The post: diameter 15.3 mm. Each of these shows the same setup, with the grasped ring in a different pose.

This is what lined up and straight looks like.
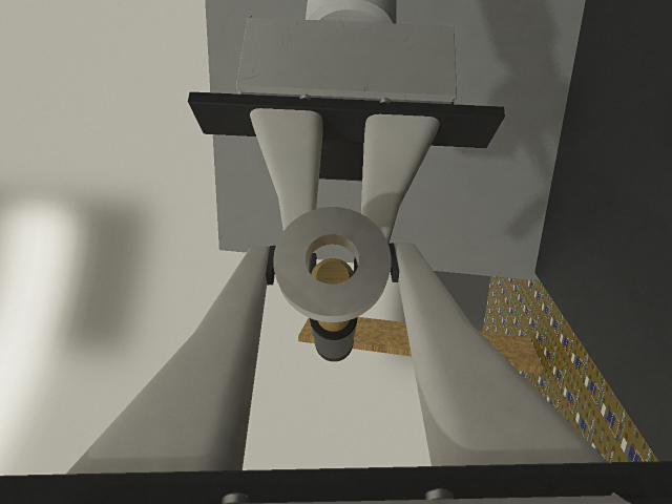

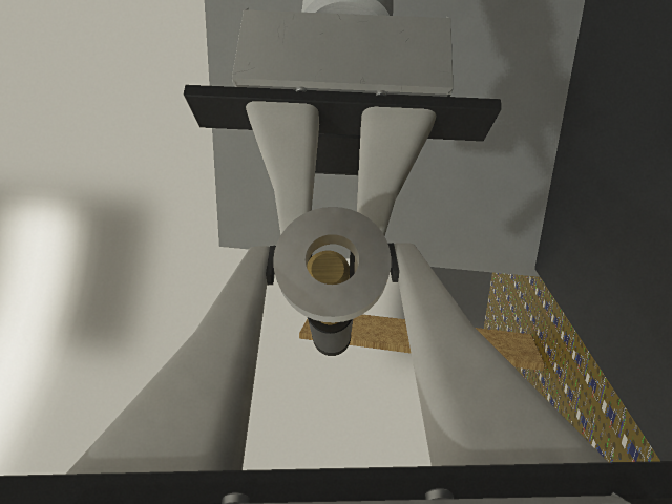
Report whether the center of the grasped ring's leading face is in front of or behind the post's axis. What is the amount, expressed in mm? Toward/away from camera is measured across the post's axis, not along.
In front, 2.4 mm

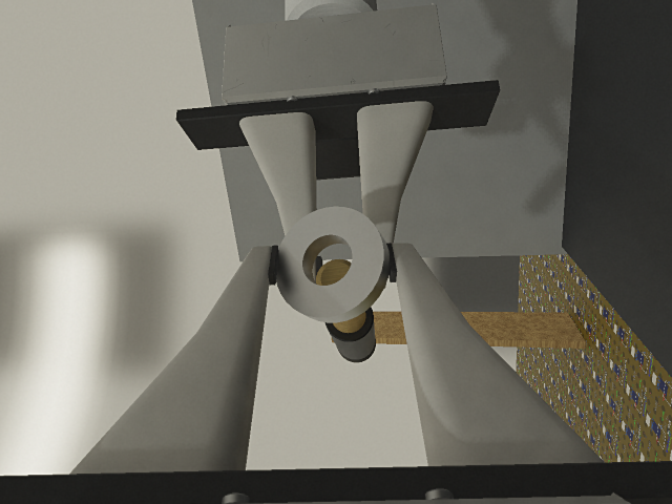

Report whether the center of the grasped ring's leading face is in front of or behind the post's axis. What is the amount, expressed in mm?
Behind, 2.0 mm

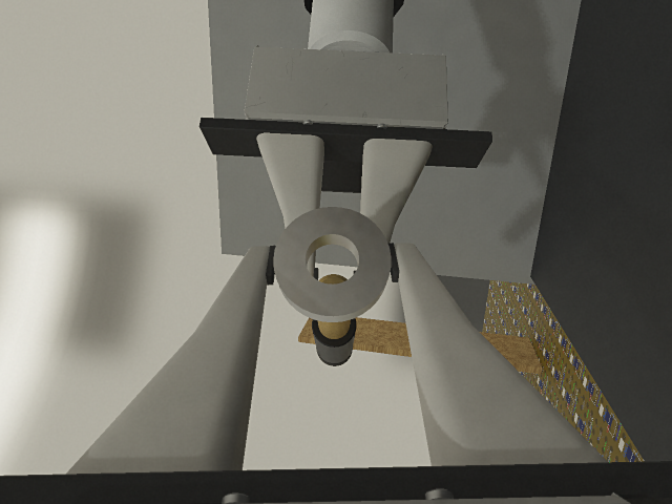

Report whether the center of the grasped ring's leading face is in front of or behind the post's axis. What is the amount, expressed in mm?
Behind, 0.1 mm

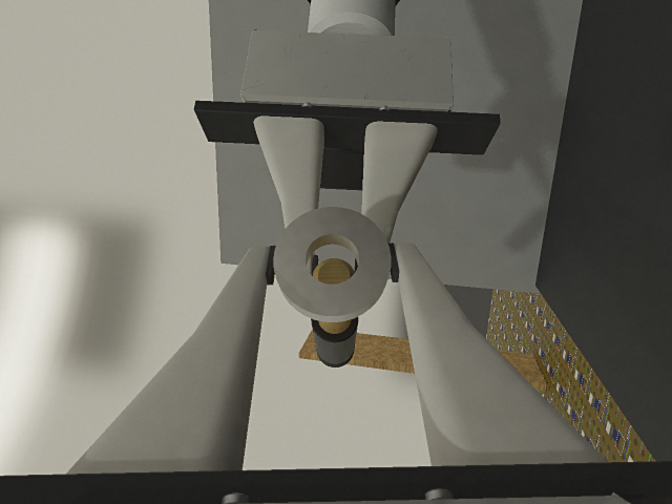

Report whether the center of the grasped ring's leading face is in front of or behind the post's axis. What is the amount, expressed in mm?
In front, 2.0 mm

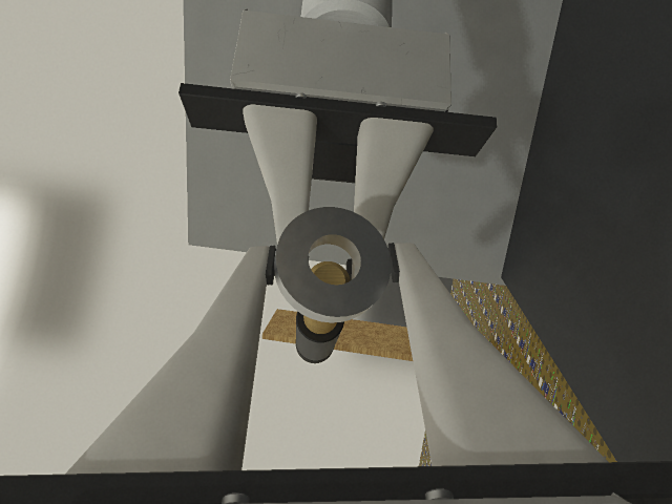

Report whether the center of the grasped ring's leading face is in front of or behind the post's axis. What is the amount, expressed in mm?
Behind, 1.6 mm

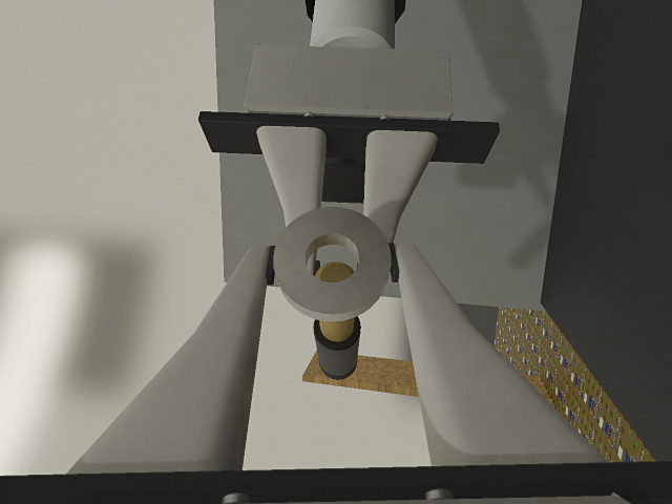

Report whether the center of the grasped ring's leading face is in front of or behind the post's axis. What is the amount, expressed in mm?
In front, 1.7 mm
